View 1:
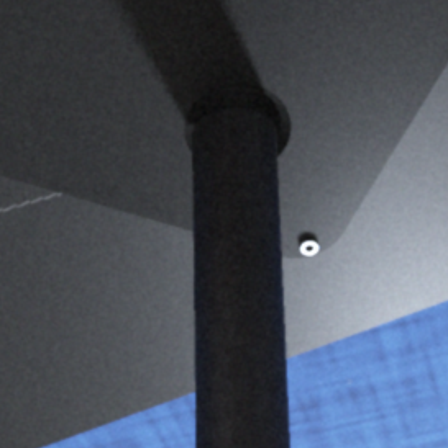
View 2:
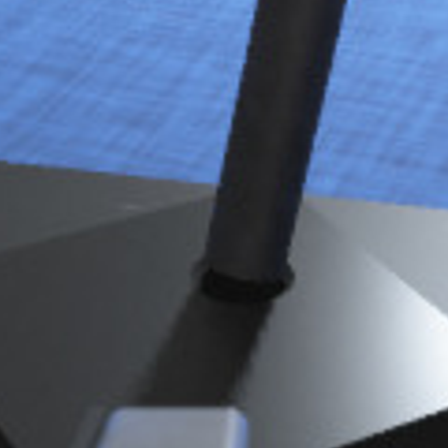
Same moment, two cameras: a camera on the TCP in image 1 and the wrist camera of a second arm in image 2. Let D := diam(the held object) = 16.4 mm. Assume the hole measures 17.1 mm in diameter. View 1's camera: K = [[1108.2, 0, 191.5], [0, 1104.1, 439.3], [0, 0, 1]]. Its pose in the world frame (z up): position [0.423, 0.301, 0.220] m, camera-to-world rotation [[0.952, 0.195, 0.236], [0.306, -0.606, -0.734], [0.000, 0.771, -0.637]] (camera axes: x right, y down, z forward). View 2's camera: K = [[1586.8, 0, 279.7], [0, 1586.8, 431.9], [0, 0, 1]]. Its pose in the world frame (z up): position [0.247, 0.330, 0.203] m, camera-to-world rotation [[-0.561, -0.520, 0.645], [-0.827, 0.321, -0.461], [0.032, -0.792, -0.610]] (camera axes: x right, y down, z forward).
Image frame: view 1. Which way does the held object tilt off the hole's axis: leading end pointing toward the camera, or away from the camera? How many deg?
18° toward
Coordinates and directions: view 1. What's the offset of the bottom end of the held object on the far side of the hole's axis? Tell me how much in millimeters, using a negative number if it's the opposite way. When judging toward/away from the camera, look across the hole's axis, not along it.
-1
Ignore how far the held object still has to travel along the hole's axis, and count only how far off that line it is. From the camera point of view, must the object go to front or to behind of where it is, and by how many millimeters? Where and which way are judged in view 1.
To behind, 1 mm
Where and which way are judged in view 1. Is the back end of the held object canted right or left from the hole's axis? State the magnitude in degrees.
1° left
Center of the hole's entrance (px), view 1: [237, 130]
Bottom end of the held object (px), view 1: [234, 135]
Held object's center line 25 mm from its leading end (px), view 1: [237, 246]
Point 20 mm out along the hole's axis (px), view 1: [240, 194]
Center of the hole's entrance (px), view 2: [242, 275]
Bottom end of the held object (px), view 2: [243, 266]
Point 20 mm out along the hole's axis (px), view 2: [244, 186]
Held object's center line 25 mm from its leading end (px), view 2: [270, 144]
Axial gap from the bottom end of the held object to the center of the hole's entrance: 3 mm
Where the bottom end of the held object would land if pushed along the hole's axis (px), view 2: [242, 278]
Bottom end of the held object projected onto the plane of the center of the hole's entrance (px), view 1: [233, 126]
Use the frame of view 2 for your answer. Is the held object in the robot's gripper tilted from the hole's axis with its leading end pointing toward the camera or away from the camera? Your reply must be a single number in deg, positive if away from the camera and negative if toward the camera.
-15
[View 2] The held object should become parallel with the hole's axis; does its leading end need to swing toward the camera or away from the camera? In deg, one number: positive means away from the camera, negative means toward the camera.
15
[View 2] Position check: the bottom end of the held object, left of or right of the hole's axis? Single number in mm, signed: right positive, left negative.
0
